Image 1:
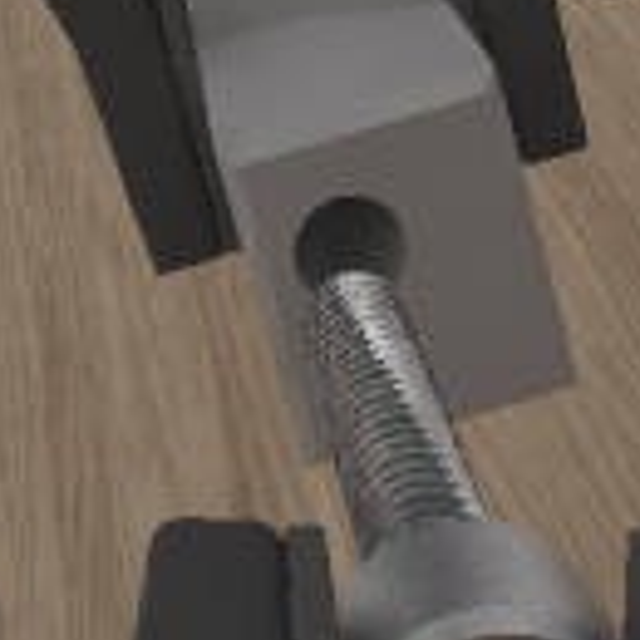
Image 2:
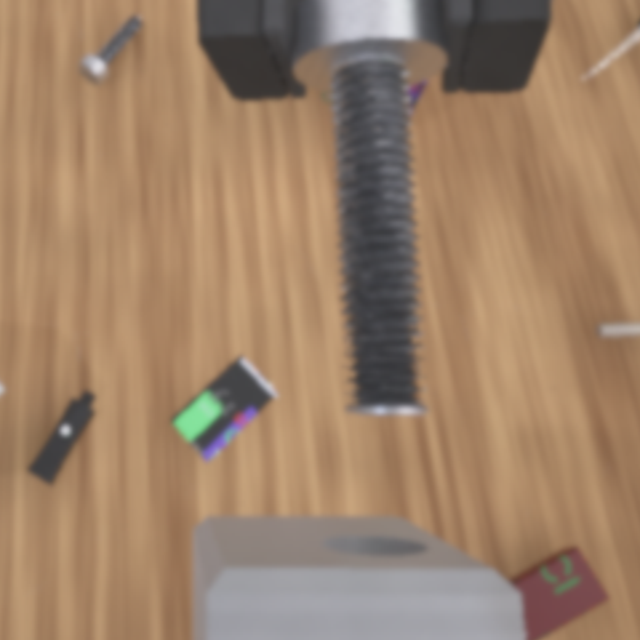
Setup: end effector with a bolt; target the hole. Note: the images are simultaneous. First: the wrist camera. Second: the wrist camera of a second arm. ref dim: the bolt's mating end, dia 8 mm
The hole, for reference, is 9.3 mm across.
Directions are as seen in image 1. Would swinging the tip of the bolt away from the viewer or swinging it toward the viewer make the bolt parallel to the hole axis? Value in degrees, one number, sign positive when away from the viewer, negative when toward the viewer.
0
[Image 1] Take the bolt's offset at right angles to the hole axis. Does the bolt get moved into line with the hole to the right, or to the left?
right
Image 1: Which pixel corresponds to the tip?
(354, 320)
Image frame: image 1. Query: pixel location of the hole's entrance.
(351, 251)
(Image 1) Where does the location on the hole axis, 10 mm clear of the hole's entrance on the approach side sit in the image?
(373, 314)
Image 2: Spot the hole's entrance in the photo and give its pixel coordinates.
(373, 545)
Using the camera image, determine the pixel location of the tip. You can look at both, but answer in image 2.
(386, 413)
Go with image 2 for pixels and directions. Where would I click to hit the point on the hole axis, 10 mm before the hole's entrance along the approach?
(368, 428)
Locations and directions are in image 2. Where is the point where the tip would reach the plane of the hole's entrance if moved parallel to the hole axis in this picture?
(392, 546)
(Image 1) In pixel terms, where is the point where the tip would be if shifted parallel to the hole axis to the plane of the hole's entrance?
(330, 248)
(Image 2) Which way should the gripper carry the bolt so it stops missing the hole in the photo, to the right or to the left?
It should carry it to the left.
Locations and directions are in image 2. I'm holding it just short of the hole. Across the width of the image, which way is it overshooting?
To the right.
